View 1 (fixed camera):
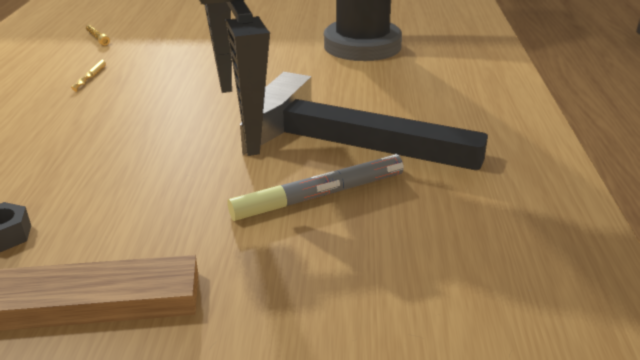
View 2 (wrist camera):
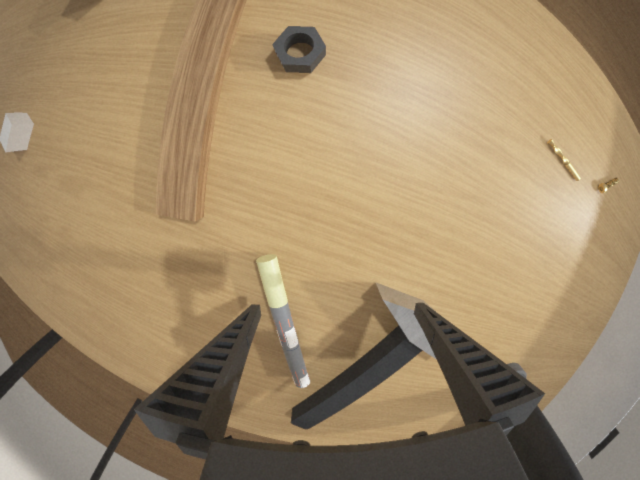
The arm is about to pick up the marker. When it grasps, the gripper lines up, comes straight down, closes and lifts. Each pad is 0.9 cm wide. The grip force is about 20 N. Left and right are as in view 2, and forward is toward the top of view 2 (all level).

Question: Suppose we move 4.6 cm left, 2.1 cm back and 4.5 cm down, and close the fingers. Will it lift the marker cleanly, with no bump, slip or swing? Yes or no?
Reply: Yes

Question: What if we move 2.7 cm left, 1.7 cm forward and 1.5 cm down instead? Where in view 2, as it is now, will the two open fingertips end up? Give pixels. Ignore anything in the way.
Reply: [225, 275] and [373, 276]

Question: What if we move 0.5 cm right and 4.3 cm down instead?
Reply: [278, 280] and [403, 279]

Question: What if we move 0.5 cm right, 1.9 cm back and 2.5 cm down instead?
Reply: [276, 313] and [406, 311]

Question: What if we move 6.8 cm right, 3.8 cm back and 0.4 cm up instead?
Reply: [363, 358] and [483, 343]

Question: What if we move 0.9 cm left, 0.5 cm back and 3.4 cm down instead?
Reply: [258, 291] and [388, 291]

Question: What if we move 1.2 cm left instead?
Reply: [242, 309] and [396, 309]

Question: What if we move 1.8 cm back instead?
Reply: [263, 332] and [409, 330]
